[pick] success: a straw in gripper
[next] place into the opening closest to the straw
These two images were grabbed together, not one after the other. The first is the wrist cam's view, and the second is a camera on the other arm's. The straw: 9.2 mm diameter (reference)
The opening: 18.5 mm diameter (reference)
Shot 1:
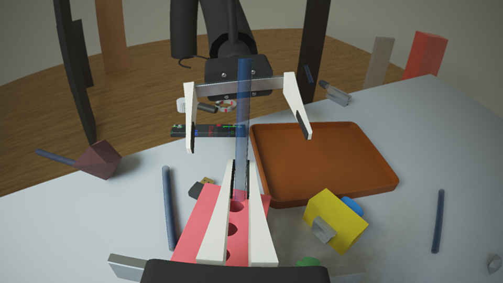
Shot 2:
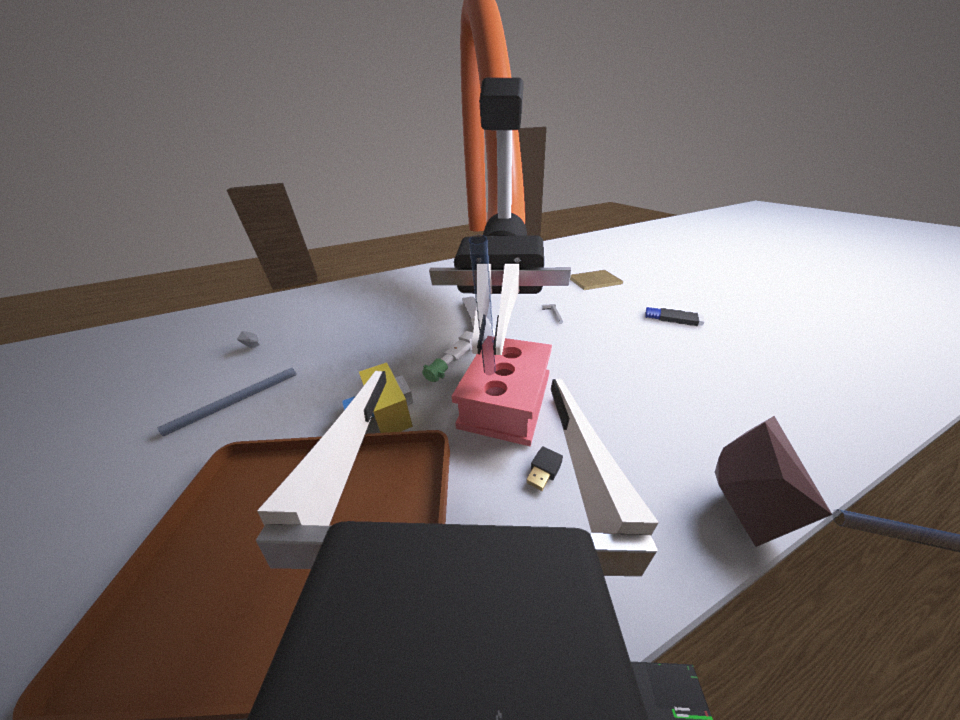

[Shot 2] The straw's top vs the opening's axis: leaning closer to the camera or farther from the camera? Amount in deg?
15° closer
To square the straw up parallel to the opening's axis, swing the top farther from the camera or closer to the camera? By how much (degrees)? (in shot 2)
15° farther
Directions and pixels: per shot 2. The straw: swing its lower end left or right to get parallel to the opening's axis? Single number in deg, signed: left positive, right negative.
1
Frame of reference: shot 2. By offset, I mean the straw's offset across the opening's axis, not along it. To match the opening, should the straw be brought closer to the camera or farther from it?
Closer
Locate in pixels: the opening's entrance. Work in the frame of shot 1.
(234, 203)
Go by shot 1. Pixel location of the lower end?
(239, 198)
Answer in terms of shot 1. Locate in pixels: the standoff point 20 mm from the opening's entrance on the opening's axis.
(234, 188)
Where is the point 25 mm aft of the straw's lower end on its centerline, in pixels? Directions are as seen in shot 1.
(240, 172)
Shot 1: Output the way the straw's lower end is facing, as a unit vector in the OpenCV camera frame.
[-0.05, 0.92, 0.38]
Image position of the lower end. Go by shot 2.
(489, 370)
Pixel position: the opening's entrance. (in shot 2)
(495, 387)
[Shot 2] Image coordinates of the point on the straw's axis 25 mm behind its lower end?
(487, 349)
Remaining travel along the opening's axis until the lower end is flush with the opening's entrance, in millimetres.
13 mm
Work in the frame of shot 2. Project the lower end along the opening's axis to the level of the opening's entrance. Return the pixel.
(490, 383)
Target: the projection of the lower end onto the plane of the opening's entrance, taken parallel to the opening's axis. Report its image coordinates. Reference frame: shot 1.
(239, 208)
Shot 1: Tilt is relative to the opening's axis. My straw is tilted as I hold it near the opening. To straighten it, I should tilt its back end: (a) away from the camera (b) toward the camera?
b
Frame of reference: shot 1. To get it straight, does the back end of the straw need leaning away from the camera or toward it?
Toward the camera
